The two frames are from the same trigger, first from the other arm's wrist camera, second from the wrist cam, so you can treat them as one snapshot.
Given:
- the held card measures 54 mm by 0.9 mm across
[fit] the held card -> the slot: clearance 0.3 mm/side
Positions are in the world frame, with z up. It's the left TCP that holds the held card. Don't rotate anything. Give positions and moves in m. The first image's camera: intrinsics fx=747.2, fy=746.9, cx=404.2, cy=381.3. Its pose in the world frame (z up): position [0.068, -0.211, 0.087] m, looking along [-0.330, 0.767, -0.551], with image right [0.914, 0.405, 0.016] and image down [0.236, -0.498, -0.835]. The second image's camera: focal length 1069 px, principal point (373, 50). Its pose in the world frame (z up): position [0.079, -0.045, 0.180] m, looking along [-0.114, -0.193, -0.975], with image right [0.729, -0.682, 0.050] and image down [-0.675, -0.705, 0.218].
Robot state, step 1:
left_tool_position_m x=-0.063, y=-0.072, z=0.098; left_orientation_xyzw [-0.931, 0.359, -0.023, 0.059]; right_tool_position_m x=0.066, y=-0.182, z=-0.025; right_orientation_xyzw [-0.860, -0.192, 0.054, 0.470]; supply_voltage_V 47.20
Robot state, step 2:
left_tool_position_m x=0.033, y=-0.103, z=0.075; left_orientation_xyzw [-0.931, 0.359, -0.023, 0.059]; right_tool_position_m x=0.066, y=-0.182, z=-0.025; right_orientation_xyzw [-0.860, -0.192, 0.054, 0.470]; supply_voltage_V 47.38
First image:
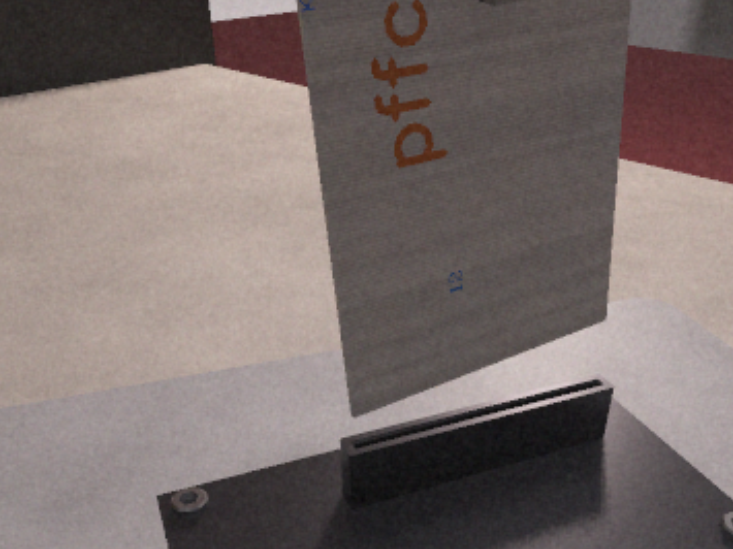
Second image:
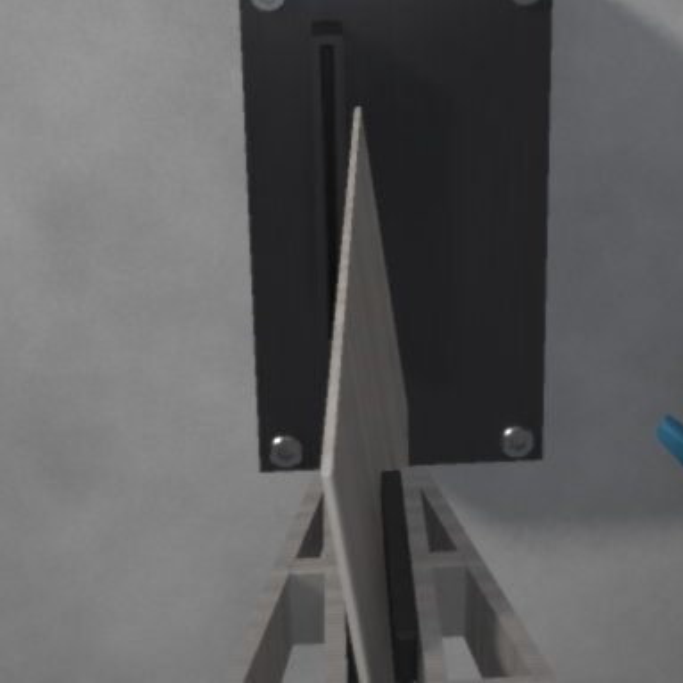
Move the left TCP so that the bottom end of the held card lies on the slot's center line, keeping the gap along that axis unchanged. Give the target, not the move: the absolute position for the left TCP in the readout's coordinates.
x=0.030, y=-0.094, z=0.075
